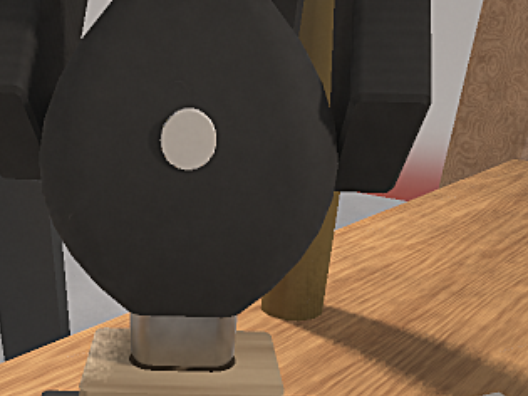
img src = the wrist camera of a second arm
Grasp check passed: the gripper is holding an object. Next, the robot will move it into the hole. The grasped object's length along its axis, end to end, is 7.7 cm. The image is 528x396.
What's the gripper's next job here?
It's lined up and straight, so guide it straight in.
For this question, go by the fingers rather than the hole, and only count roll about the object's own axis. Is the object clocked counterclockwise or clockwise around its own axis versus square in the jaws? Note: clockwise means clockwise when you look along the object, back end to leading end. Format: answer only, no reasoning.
Counterclockwise
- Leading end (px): (182, 355)
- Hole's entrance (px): (182, 358)
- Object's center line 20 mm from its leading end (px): (186, 200)
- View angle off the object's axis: 62°
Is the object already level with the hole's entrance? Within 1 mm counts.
Yes
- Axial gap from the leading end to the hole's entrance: 0.6 mm
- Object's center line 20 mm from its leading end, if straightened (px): (186, 200)
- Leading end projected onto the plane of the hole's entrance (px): (182, 359)
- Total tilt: 0°
